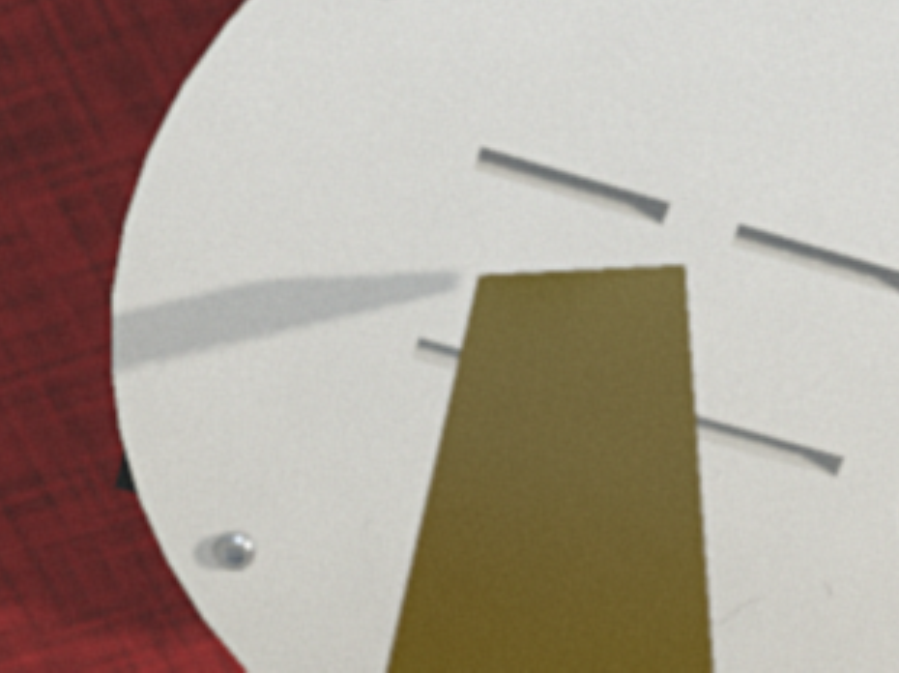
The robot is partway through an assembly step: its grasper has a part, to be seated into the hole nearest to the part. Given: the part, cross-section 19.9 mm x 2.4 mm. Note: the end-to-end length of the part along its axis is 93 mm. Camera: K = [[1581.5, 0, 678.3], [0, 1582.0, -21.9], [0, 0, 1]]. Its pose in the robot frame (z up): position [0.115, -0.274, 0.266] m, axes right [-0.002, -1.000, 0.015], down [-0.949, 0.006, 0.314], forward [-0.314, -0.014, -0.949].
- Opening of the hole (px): [572, 186]
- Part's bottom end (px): [582, 279]
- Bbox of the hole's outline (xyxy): [472, 145, 671, 225]
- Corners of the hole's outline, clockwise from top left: [480, 145], [671, 202], [662, 225], [472, 169]
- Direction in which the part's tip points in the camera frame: [-0.02, -0.24, 0.97]
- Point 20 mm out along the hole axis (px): [561, 283]
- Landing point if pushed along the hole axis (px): [587, 222]

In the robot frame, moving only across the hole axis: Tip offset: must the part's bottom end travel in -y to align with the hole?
No

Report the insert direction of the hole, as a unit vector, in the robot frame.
[0.00, 0.00, -1.00]

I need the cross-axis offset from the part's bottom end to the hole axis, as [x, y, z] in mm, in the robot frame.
[4.2, 1.5, 0.0]

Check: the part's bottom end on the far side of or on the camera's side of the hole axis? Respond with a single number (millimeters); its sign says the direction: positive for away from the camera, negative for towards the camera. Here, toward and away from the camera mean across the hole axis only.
4

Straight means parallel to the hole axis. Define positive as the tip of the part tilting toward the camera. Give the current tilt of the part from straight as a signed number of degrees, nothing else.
-4

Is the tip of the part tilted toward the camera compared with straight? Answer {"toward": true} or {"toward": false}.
{"toward": false}

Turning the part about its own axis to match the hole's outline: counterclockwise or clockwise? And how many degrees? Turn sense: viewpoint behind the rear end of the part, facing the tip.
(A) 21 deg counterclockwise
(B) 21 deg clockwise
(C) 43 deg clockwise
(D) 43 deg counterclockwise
B

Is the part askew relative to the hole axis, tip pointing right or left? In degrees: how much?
0 deg
